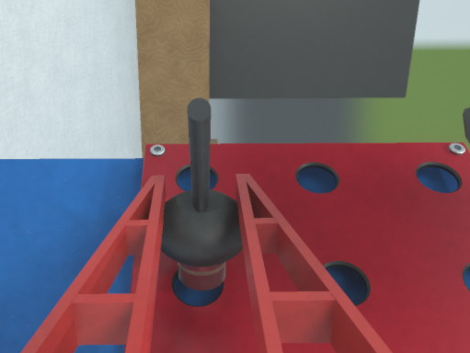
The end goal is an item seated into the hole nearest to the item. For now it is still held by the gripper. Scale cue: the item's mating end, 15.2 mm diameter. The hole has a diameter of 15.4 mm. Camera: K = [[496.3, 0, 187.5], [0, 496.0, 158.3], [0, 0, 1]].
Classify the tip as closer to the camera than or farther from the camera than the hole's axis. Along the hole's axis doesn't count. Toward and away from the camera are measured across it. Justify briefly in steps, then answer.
Tip at (202, 275), hole at (197, 283)
Gap along the axis ≈ 2.5 mm
Pushed straight in, it lands at (202, 280)
Its miss has a component of 2.9 px farther from the camera
Scale that way ≈ 2.68 px/mm
Offset = 2.9 / 2.68 = 1.1 mm
=> Farther

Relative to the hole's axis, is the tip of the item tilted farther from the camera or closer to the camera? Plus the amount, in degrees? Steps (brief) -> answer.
If it were straight, the item would be seen about 33° from end-on
It's seen about 52° from end-on
Its tail end leans 52 - 33 = 19° farther from the camera, so its tip points closer to the camera
=> 19 degrees closer

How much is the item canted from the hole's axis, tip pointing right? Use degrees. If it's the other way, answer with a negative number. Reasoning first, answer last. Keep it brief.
Tip at (202, 275)
50 mm back along its center line: (199, 132)
If it were straight, that would be at (203, 166)
The difference has a component of 3.9 px left
At about 3.75 px/mm, that's 3.9 / 3.75 = 1.0 mm
Its tail end leans asin(1.0 / 50) = 1° that way, so its tip points right
=> 1
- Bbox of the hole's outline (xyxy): [174, 263, 221, 304]
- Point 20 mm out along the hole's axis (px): (197, 246)
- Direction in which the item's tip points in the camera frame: [0.03, 0.91, 0.42]
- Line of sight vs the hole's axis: 32 degrees
